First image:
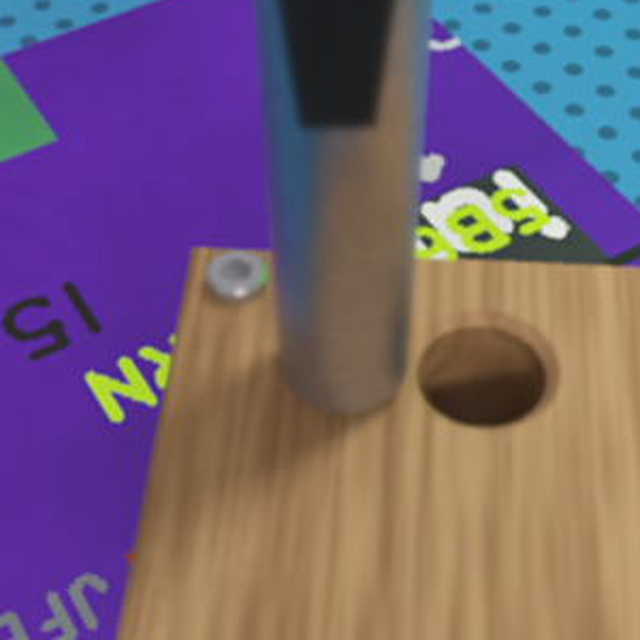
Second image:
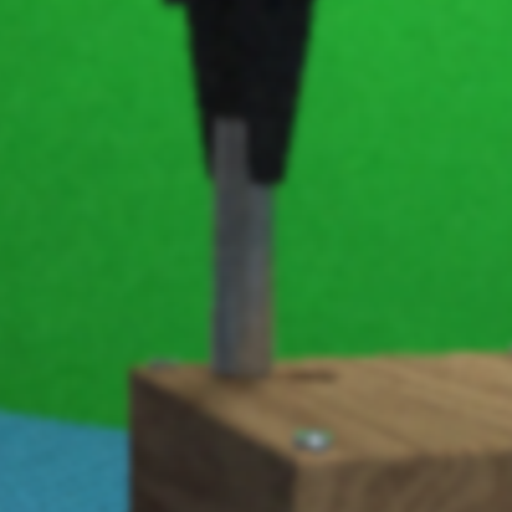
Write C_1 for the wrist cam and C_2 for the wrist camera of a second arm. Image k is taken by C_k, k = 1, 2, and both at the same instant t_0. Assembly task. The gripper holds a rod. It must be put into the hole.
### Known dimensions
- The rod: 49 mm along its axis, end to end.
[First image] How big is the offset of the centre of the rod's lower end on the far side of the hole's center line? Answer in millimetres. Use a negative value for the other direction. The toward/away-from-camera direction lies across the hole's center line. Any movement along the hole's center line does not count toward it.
-1.6
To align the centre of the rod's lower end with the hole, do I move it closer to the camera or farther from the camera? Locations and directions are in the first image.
Farther
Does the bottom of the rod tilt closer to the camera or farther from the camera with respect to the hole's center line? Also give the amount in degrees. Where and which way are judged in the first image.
0°
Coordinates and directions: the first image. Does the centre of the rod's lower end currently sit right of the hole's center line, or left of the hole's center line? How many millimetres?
Left, 13.1 mm
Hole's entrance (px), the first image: x=482, y=367
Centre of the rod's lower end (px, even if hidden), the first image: x=344, y=367
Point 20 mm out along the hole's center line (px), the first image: x=505, y=210
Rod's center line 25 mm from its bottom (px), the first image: x=343, y=159
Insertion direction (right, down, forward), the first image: [0.02, 0.56, 0.83]
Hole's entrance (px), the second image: x=302, y=374
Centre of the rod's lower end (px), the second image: x=242, y=374
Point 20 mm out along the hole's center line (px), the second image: x=304, y=270
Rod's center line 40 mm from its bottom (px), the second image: x=245, y=163
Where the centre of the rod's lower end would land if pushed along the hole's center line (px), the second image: x=242, y=378
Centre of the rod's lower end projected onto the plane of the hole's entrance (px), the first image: x=344, y=371
